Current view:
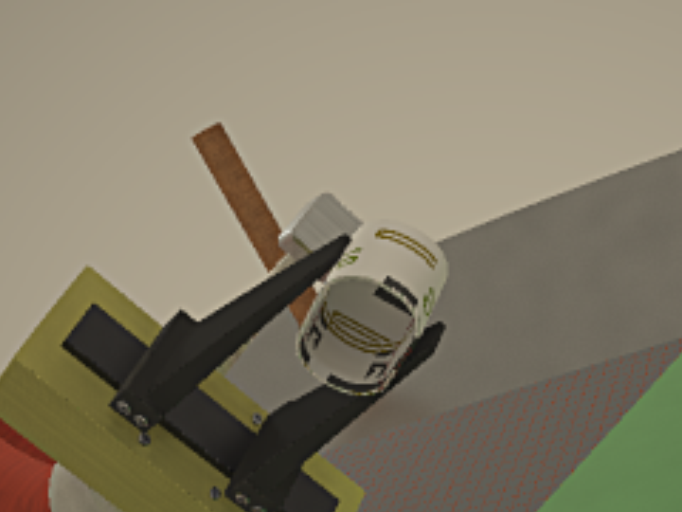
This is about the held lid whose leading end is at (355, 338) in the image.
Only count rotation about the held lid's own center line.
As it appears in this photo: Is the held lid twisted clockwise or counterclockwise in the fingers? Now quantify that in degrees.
18 deg counterclockwise
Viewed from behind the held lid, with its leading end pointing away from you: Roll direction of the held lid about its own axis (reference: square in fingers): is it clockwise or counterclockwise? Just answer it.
Clockwise
